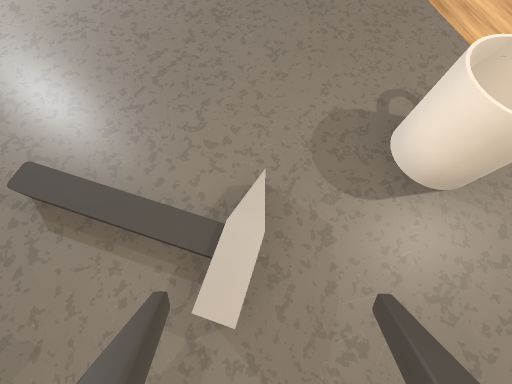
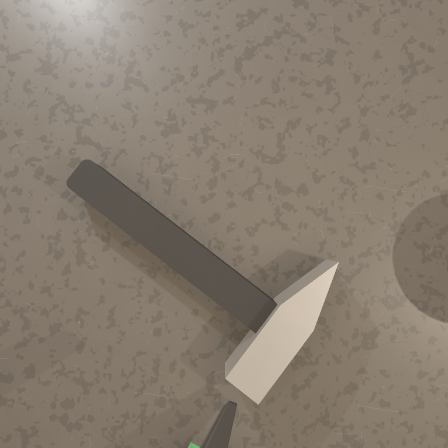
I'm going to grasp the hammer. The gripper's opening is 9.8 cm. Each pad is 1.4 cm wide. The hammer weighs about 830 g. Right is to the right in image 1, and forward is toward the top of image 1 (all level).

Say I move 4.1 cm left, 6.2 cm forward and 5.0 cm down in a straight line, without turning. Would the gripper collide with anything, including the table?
No
